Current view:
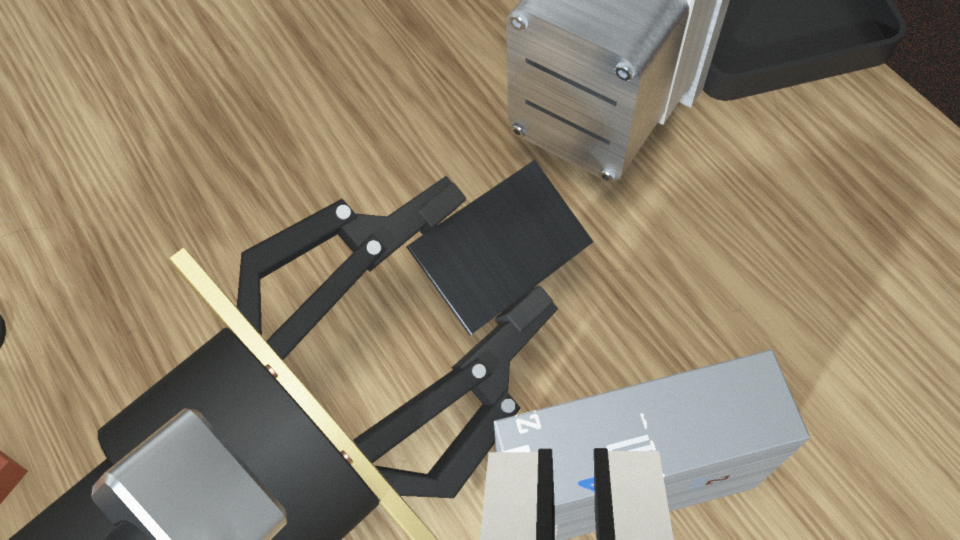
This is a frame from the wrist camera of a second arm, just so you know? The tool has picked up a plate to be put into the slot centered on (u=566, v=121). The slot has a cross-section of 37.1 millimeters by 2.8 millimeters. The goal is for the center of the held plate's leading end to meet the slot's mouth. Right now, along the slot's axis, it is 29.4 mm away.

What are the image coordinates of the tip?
[563, 201]
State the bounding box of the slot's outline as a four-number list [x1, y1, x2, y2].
[525, 98, 610, 145]
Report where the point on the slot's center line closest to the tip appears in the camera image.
[525, 178]
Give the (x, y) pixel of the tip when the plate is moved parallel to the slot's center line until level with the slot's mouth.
[603, 143]
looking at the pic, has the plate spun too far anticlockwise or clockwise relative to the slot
clockwise
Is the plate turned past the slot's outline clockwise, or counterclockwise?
clockwise
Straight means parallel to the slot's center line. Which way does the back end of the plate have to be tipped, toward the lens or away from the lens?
Away from the lens
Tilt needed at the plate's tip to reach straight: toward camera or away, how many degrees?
Toward, 6°
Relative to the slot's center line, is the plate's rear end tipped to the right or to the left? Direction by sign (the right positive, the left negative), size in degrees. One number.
-17
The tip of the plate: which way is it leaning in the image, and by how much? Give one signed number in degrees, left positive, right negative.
-17°
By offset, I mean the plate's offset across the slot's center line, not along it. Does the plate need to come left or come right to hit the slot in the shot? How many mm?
Left, 16.0 mm
